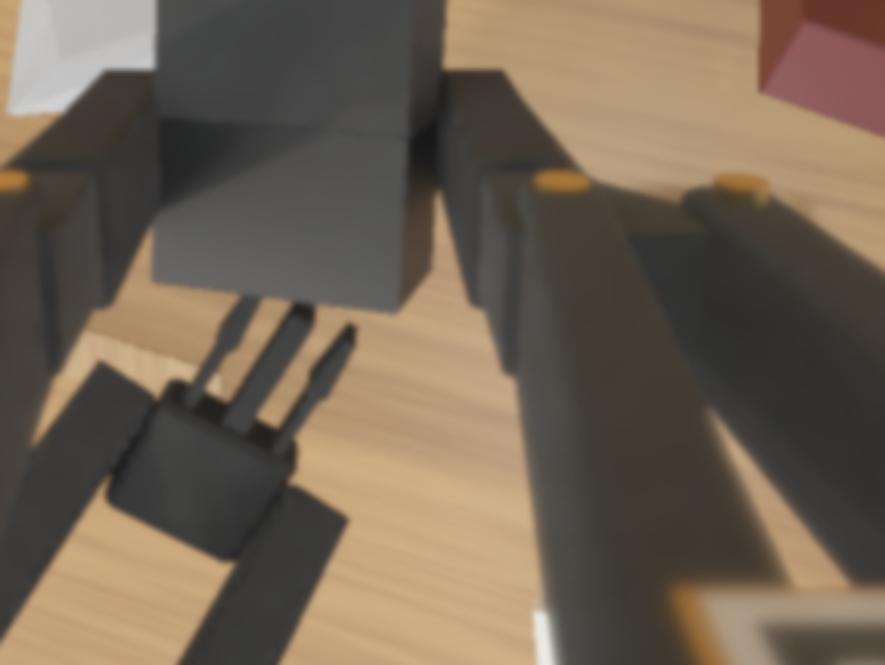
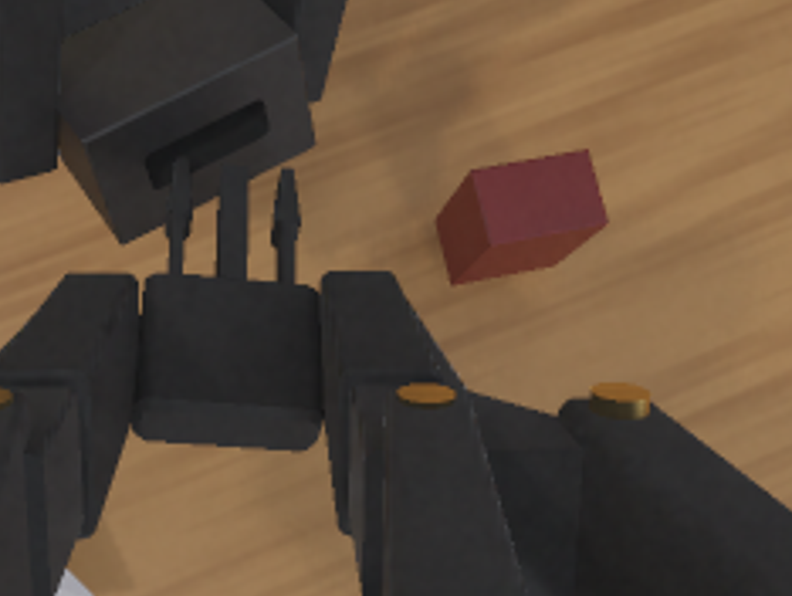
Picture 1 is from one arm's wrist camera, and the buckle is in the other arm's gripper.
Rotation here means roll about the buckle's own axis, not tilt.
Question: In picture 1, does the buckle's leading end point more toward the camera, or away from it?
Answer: toward
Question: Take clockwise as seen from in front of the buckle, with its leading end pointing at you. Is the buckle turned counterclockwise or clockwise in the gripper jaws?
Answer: counterclockwise
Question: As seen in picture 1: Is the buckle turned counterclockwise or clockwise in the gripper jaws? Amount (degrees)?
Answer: counterclockwise, 9 degrees
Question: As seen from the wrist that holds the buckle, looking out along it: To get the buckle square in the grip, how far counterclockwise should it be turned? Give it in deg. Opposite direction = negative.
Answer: 9
